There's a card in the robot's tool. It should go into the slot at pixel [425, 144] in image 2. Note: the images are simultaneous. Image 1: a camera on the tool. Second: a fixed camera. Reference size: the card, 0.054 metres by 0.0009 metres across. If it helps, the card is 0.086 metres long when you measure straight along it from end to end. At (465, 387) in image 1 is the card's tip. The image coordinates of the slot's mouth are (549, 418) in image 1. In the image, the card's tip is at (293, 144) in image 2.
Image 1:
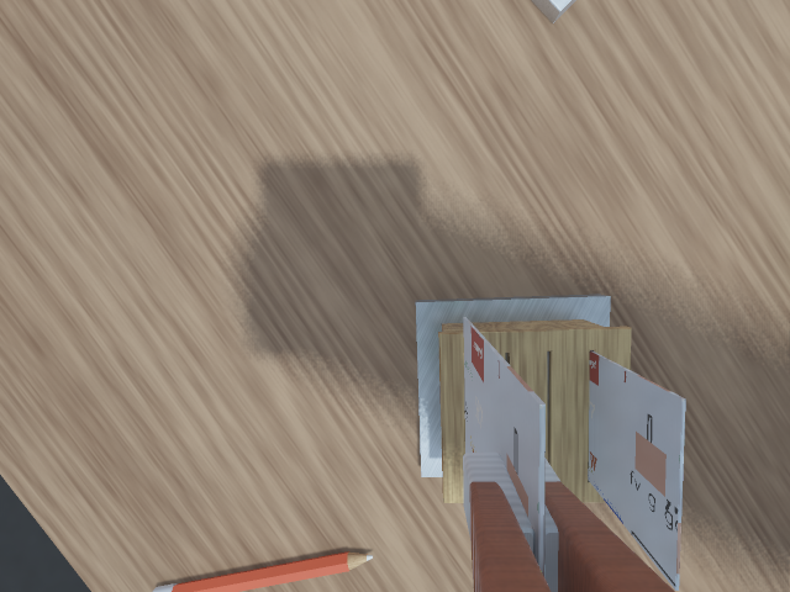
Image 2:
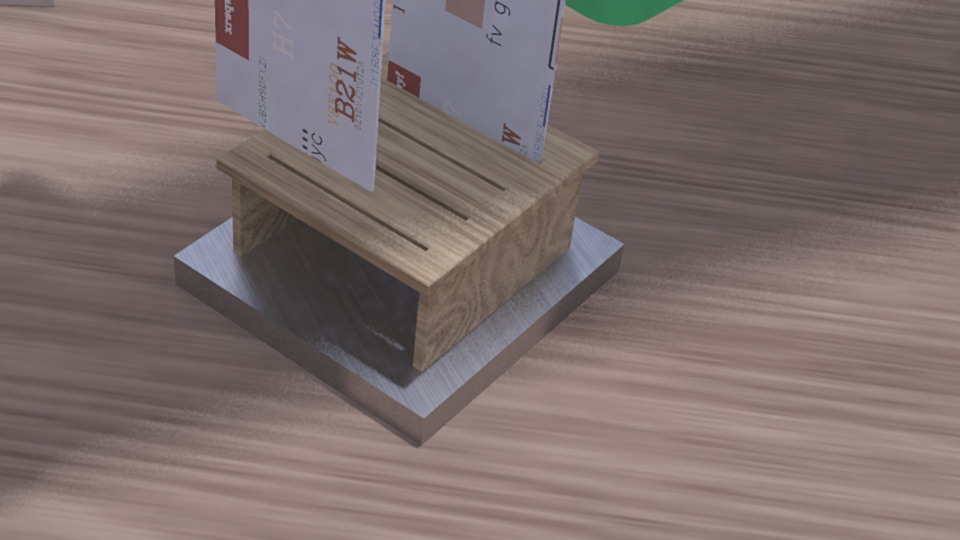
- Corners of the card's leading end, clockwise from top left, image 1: (463, 320), (465, 320), (467, 452), (465, 452)
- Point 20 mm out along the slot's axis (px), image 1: (570, 442)
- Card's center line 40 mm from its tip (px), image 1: (485, 436)
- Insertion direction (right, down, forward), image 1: [0.05, -0.10, 0.99]
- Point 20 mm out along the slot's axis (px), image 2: (430, 84)
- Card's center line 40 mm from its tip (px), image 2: (295, 13)
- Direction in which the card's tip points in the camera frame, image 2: [-0.09, 0.74, 0.67]
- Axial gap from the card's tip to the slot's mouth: 10 mm
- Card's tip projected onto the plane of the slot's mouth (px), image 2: (293, 174)
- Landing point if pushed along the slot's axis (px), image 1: (462, 379)
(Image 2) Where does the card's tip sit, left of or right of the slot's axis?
Left
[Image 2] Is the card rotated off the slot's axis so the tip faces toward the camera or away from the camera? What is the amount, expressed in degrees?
0 degrees
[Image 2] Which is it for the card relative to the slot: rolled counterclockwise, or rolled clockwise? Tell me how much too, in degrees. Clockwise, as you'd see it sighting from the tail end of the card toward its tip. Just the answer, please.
0 degrees
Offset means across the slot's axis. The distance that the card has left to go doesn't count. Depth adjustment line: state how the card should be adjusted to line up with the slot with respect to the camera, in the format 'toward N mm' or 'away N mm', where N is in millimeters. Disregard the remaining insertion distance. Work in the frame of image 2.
away 16 mm
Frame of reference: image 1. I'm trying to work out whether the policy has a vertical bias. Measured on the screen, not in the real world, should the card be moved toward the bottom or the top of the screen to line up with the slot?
Bottom
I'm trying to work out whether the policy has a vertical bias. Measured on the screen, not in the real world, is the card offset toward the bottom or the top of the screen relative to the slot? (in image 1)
Top
